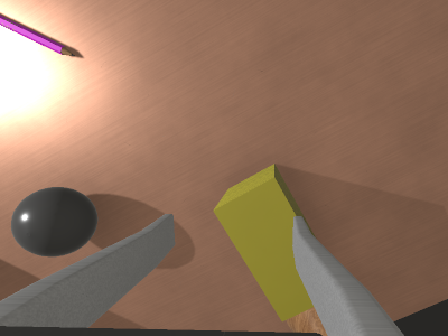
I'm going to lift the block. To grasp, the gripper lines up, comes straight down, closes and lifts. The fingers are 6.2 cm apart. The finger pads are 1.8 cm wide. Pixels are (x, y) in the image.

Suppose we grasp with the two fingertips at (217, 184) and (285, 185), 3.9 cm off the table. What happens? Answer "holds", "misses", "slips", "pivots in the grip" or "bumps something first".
bumps something first
